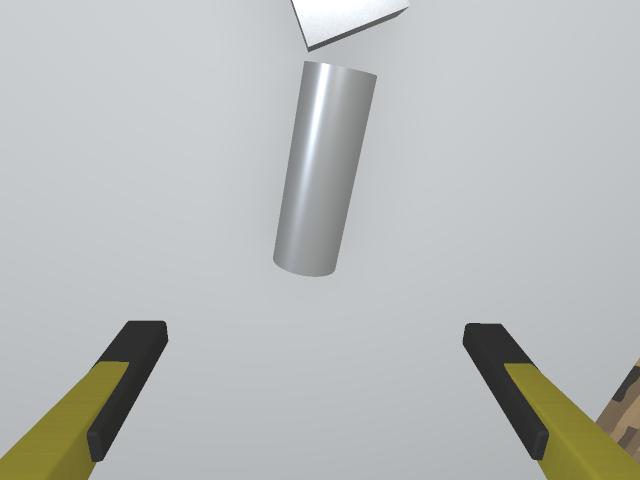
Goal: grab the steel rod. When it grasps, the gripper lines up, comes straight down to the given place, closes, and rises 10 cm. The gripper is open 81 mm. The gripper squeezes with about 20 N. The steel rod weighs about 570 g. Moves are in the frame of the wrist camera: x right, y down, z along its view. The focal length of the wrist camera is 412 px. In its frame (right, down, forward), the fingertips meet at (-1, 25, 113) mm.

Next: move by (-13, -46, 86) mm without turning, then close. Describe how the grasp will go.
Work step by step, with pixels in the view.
Open fingertips: (207, 195) and (375, 198)
Their height above the table: 13 mm
Way in: clear.
The fingers overlap it by 19 mm from their tips.
Width at the pads: 33 mm
Once gripped, the pads press on it about 10° from head-on.
Weight: about 570 g
Center of mass: (321, 173), 13 mm horizontally from the middle of where it's gripped
The pads can hold that.
Answer: It's held firmly, and lifts cleanly.

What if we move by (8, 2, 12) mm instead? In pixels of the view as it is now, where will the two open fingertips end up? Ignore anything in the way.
(209, 328) and (474, 330)

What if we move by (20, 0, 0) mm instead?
(242, 331) and (535, 333)

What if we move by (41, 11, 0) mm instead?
(318, 373) and (609, 374)

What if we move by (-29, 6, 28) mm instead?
(113, 330) and (352, 332)
